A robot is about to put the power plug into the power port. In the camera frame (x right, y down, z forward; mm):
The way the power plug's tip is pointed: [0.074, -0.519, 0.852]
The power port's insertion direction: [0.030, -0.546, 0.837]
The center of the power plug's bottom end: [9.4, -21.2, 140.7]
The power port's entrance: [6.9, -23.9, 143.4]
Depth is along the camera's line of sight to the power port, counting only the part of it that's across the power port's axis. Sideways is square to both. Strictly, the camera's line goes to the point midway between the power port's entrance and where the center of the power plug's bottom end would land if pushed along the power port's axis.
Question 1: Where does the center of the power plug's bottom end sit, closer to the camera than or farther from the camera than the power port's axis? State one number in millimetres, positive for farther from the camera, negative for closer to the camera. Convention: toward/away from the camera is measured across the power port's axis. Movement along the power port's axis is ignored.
1.0

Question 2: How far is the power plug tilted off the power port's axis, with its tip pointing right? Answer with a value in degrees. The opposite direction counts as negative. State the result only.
2

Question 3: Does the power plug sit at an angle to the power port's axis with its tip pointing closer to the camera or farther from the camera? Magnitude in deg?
2° farther

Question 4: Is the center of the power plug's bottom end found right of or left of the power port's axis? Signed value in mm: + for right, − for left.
2.5
